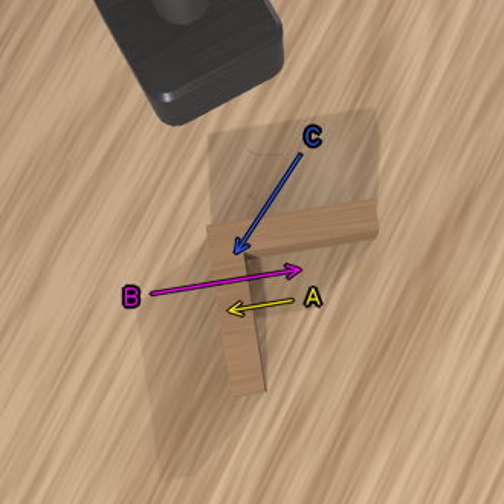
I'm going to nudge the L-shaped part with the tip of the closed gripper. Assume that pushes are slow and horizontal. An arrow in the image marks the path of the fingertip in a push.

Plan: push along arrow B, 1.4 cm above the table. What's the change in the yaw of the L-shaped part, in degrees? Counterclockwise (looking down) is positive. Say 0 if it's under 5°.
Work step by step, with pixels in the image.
The push goes from [151, 293] to [299, 269].
In the image, it goes mostly right.
The center of mass is at [269, 273].
The push's line passes through the center of mass.
Pushing right, through the center of mass, slides it with almost no turn.
Answer: 0
